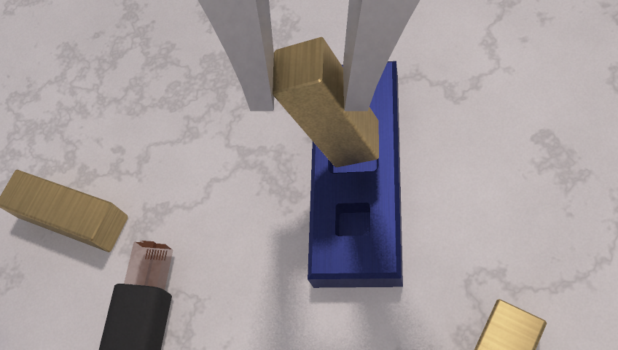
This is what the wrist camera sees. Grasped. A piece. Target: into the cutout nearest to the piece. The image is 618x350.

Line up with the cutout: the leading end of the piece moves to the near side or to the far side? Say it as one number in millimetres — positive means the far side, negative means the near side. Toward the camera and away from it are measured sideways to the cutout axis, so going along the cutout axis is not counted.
5

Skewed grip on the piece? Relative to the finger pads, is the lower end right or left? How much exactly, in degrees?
Right, 25.4 degrees

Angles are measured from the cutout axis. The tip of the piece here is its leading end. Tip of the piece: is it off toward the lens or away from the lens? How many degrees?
Toward the lens, 8.7°

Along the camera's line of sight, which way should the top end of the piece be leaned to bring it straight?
Toward the camera

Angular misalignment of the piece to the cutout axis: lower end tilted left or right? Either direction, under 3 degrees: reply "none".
Right

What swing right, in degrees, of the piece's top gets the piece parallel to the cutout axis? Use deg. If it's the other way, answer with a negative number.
13.8

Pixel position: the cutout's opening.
(353, 149)

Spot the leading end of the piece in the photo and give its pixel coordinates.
(356, 143)

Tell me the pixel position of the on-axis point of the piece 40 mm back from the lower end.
(299, 68)

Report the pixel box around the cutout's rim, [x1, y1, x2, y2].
[329, 127, 377, 172]

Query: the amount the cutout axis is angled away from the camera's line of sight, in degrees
26.5 degrees

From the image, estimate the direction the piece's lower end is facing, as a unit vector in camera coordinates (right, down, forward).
[0.43, 0.45, 0.78]

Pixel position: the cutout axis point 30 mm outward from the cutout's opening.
(341, 104)

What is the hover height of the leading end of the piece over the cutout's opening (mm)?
14 mm

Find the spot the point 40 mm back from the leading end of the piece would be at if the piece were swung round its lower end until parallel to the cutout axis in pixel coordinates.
(339, 73)

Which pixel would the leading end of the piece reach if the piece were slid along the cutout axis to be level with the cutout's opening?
(361, 162)

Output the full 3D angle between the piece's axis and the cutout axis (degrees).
16.3 degrees
